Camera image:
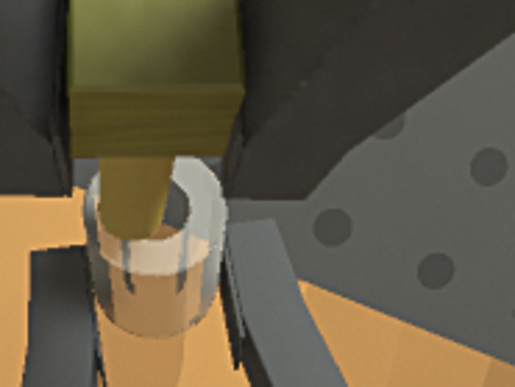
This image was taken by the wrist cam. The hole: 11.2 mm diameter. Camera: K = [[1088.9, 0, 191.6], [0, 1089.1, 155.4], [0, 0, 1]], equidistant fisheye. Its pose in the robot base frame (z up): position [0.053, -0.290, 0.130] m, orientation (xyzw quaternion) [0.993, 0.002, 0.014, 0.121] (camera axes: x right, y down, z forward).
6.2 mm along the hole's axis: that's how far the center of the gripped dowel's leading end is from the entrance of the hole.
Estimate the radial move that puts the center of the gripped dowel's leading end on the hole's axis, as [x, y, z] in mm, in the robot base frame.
[3.5, 2.7, -2.4]
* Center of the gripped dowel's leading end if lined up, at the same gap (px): [154, 190]
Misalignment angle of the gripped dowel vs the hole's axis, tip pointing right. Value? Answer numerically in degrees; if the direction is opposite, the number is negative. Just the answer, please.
-3.2
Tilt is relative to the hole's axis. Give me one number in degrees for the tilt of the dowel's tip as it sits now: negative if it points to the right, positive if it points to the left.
+3.2°
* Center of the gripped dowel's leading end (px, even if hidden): [130, 212]
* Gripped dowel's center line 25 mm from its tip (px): [137, 154]
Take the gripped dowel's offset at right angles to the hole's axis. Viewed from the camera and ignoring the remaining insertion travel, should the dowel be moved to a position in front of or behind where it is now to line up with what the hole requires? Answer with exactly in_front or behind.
behind
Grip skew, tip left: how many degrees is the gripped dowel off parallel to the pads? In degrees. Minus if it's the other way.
2.8
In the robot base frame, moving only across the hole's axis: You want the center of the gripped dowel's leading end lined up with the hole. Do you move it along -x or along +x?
+x
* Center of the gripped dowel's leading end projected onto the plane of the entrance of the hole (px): [131, 229]
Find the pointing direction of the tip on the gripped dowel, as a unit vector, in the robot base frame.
[-0.06, -0.55, -0.83]
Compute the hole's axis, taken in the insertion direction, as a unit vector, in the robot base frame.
[0.00, -0.67, -0.74]
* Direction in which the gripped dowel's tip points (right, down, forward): [-0.09, 0.34, 0.94]
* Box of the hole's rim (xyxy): [118, 176, 190, 240]
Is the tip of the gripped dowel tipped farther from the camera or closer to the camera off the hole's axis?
Farther
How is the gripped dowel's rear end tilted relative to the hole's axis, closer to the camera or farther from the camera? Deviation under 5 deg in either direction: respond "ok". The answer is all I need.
Closer
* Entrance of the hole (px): [154, 208]
